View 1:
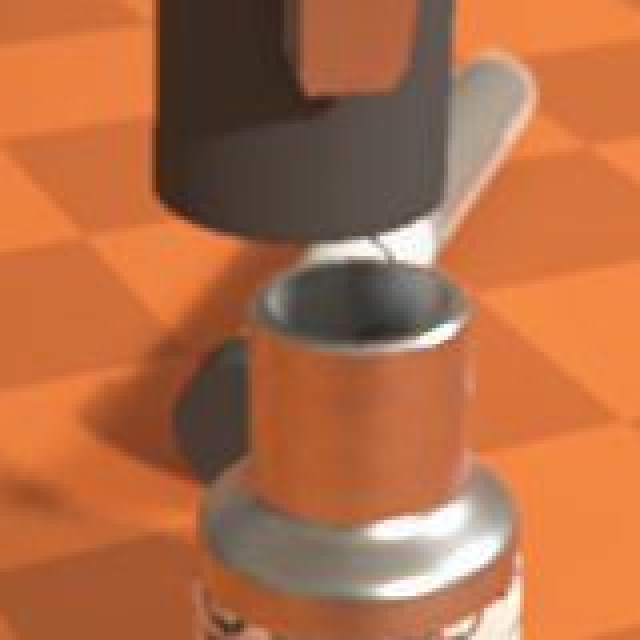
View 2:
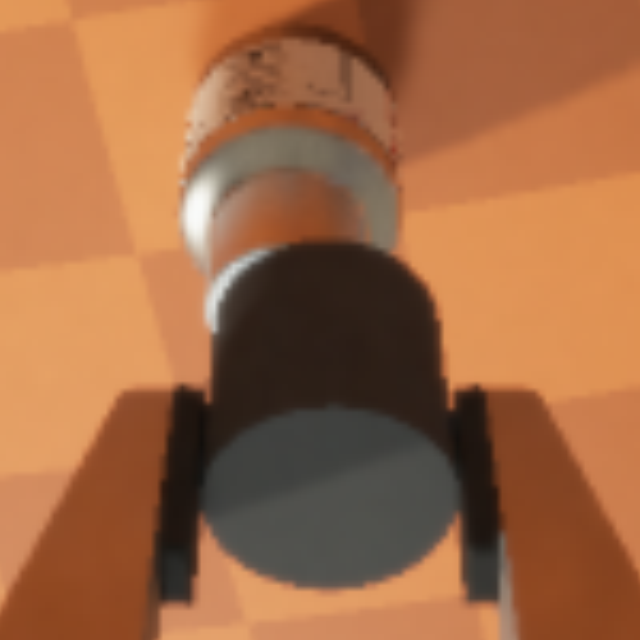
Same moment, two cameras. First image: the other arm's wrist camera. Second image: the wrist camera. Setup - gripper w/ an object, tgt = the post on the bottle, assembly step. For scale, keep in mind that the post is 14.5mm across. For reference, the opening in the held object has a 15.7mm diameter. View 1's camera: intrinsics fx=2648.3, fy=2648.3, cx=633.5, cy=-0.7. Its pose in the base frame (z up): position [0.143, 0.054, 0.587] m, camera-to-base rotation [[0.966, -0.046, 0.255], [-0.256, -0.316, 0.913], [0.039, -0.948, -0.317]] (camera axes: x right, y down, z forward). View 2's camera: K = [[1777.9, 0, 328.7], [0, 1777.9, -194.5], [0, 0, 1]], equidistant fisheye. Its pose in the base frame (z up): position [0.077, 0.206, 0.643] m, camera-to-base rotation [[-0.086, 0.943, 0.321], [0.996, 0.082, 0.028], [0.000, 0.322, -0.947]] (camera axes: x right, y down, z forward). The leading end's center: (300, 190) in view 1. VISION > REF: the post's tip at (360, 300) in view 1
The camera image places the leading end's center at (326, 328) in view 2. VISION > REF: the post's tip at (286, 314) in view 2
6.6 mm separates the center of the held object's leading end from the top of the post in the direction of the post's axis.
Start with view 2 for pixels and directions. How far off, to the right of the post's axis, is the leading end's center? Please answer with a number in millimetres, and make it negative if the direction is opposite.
3.5
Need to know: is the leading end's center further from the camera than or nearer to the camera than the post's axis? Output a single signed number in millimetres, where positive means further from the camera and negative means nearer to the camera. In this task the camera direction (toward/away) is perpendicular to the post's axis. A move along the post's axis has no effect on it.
-3.2
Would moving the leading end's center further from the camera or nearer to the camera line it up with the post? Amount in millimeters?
Further, 3.2 mm
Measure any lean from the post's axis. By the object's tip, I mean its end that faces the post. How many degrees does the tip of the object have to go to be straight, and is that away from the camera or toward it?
1.9°, away from the camera
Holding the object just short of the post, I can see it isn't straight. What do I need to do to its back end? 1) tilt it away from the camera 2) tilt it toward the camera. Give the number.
2
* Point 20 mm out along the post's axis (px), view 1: (362, 10)
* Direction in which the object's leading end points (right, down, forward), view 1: [-0.07, 0.95, 0.30]
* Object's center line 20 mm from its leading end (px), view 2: (329, 487)
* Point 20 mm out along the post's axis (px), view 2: (281, 457)
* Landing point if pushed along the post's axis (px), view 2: (327, 285)
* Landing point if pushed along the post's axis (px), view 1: (300, 283)
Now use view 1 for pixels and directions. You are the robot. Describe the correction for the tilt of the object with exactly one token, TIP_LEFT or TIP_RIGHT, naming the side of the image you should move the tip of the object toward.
TIP_RIGHT
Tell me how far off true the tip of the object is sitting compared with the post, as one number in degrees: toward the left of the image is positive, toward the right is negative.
1.7°
